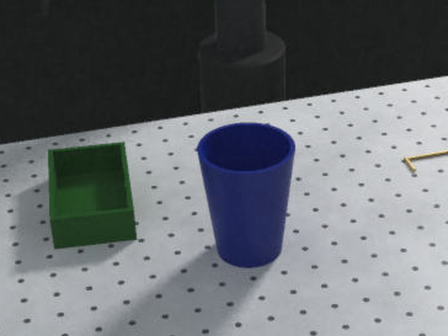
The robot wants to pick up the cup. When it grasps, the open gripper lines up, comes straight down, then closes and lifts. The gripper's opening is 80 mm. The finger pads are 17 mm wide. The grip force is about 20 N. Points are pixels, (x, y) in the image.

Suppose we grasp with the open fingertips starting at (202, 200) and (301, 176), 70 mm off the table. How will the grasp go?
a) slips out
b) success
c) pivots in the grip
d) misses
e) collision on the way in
b
